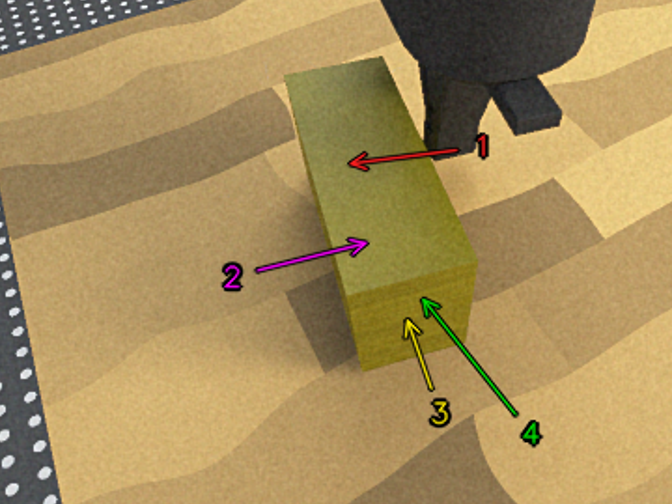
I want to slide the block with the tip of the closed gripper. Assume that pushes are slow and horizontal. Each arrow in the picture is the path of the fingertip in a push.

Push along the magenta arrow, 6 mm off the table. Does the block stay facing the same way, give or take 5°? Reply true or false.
true
